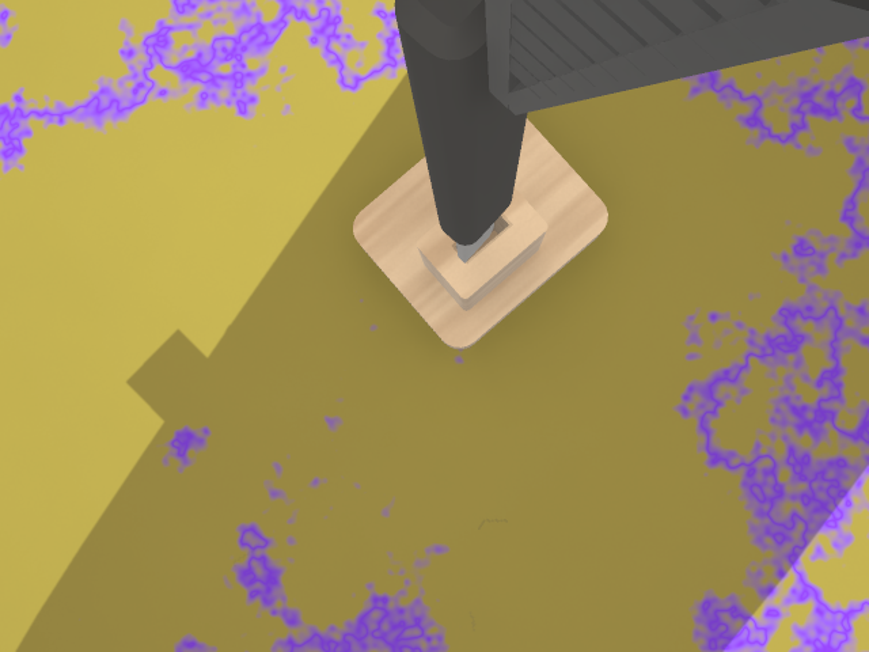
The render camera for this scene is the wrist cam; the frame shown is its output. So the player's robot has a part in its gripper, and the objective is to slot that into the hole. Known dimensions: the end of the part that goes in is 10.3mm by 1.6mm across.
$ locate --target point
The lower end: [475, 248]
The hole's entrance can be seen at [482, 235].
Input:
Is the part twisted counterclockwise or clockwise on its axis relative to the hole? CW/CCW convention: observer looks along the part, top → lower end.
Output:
Counterclockwise
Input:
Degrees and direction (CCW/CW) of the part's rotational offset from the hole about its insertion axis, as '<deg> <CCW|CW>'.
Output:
7 CCW
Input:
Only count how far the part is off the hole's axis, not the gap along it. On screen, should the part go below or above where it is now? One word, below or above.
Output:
above
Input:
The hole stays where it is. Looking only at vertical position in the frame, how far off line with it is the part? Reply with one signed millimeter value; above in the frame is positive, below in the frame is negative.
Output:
-3.8 mm
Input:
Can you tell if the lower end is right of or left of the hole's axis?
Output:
Left
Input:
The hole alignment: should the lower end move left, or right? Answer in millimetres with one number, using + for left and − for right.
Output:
-1.5
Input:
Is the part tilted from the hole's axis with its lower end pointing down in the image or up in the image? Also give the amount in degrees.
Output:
0 deg
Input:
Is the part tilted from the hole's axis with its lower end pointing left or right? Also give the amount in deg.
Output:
0 deg
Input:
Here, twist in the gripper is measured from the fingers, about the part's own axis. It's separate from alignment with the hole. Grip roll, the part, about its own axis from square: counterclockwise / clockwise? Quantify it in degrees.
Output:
2 deg counterclockwise
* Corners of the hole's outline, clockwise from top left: [454, 245], [496, 210], [509, 224], [467, 260]
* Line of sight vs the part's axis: 10 deg
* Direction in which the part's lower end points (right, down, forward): [0.04, 0.09, 0.99]
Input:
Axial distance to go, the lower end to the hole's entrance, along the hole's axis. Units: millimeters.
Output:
Hard to tell when looking along the axis: about 0 to 12 mm. A look from the side would help.
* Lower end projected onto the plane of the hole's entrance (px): [475, 250]
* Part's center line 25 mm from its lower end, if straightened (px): [475, 226]
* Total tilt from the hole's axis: 0 deg
